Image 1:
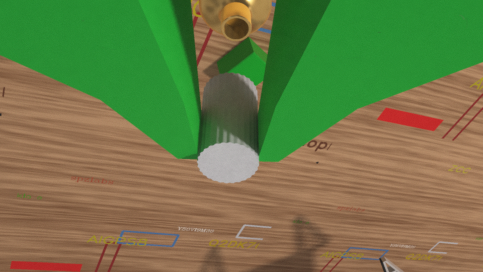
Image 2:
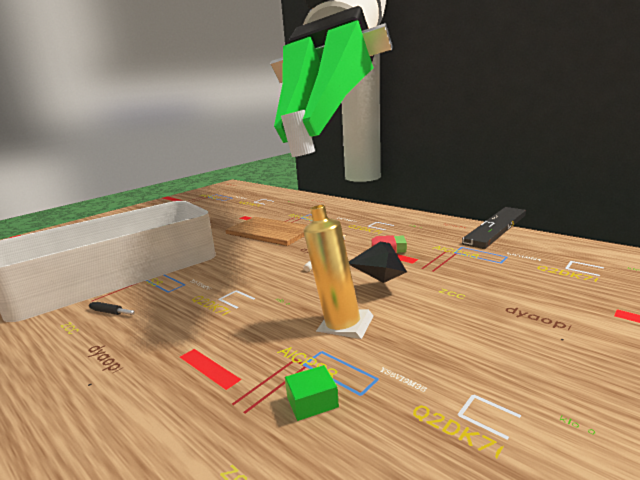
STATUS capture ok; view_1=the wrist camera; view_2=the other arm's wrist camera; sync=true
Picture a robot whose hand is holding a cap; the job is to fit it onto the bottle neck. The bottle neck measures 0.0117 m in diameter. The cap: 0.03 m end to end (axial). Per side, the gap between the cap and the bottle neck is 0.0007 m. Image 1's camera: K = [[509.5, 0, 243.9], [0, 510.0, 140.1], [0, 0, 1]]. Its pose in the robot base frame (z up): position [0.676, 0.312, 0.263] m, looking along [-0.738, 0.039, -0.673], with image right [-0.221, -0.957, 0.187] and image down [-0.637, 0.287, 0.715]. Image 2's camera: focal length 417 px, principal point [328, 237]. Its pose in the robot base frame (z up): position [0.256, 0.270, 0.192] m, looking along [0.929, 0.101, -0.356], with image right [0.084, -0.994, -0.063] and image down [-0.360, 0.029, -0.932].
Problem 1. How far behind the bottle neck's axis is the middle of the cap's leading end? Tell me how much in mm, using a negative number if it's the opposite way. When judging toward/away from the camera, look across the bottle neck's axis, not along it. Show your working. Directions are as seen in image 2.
Image 2: leading end at [303, 153], bottle neck at [317, 206]
Image 1: leading end at [230, 93], bottle neck at [236, 28]
Let g be the gap along the axis, d the offset away from image 2's camera, and s the offset to the right in image 2
s ≈ -1.5 mm
In image 2 it looks 40.6 mm out along the axis: 0.98 g + 0.22 d = 40.6
In image 1 it looks 20.5 mm out along the axis: 0.56 g - 0.77 d - 0.3 s = 20.5
Solving: g = 40.6 mm, d = 3.5 mm
So: +3.5
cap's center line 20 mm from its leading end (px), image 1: [228, 138]
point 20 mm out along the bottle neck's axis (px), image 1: [237, 60]
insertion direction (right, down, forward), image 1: [-0.03, -0.72, 0.69]
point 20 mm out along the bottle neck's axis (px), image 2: [311, 181]
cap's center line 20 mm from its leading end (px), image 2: [296, 126]
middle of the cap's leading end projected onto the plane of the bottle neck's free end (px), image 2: [315, 206]
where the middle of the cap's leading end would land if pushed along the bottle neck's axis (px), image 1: [228, 23]

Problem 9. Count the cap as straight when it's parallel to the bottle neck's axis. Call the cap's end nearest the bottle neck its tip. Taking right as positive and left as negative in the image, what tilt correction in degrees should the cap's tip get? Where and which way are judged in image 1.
-2°

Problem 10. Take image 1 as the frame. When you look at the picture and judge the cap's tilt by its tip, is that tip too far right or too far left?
The tip is too far right.

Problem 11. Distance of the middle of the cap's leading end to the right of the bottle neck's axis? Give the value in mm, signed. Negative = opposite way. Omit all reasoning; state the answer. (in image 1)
-2.8

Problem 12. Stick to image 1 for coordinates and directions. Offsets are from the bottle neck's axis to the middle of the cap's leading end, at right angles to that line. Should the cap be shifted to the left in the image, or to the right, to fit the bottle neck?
It should be shifted to the right.
